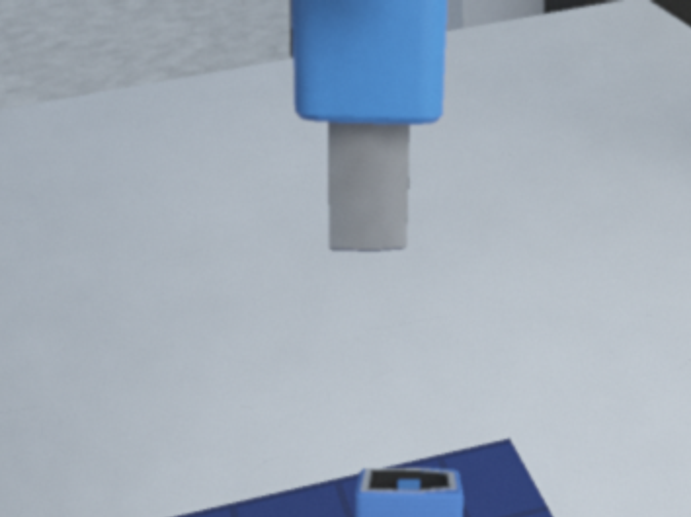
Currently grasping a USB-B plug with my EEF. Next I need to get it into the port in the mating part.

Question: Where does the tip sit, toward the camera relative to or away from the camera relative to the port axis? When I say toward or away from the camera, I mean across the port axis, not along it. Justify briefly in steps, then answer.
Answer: Tip at (369, 240), port at (409, 480)
Gap along the axis ≈ 23.5 mm
Pushed straight in, it lands at (368, 474)
Its miss has a component of 4.9 px away from the camera
Scale that way ≈ 2.33 px/mm
Offset = 4.9 / 2.33 = 2.1 mm
Answer: away
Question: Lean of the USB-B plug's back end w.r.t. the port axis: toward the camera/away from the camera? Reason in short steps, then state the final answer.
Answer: If it were straight, the USB-B plug would be seen about 89° from end-on
It's seen about 74° from end-on
Its back end leans 89 - 74 = 15° toward the camera, so its tip points away from the camera
Answer: toward
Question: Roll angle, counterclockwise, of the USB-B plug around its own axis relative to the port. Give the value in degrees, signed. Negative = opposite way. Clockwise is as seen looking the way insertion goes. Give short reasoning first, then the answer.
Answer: Across its tip, its midline runs from (332, 239) to (406, 241)
Matched to the port, that would run from (332, 239) to (406, 241)
So it's rolled about 0°
Answer: 0
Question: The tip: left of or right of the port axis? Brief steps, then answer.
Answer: Tip at (369, 240), port at (409, 480)
Gap along the axis ≈ 23.5 mm
Pushed straight in, it lands at (368, 474)
Its miss has a component of 40.4 px left
Scale that way ≈ 9.84 px/mm
Offset = 40.4 / 9.84 = 4.1 mm
Answer: left
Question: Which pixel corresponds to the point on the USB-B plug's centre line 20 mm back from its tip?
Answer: (371, 17)
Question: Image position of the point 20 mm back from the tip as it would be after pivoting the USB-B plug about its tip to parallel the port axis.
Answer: (370, 20)
